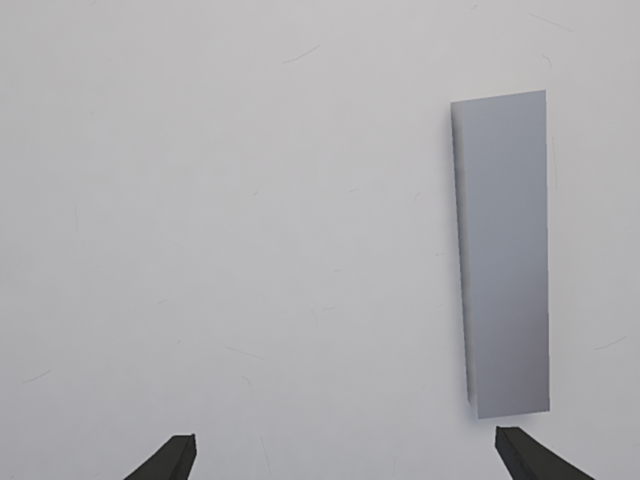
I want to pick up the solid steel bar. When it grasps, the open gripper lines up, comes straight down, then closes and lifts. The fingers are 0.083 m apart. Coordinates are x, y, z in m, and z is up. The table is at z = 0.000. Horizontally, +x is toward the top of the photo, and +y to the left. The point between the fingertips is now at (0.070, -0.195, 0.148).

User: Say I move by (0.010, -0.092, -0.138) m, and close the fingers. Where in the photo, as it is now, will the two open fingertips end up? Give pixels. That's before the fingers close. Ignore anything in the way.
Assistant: (422, 265) and (571, 261)

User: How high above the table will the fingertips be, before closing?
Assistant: 0.010 m

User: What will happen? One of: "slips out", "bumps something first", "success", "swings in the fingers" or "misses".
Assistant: success

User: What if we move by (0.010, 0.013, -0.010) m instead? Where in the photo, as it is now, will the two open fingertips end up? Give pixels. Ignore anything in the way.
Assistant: (157, 391) and (441, 383)

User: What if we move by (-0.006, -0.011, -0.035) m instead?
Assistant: (254, 391) and (489, 385)
